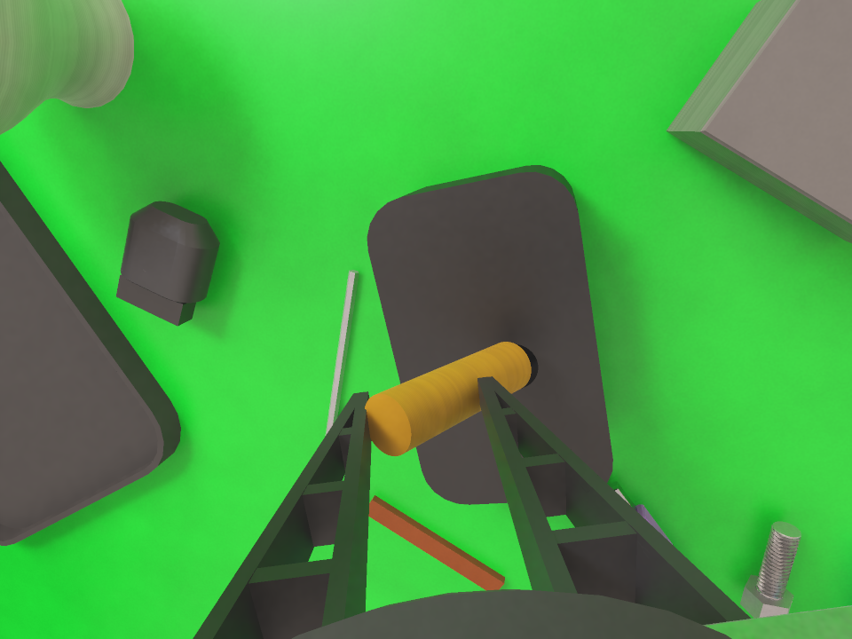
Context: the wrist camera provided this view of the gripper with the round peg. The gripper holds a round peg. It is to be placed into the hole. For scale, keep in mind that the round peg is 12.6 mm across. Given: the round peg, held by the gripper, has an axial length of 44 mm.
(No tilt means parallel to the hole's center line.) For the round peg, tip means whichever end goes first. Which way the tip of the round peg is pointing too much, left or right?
It points too much to the right.
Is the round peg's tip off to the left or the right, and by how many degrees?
The right, 27°
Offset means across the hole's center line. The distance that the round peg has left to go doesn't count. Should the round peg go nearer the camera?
No
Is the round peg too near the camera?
Yes
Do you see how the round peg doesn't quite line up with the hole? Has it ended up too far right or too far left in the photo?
It's ended up too far left.
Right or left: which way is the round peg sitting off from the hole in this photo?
left
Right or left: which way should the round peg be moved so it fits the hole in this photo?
right
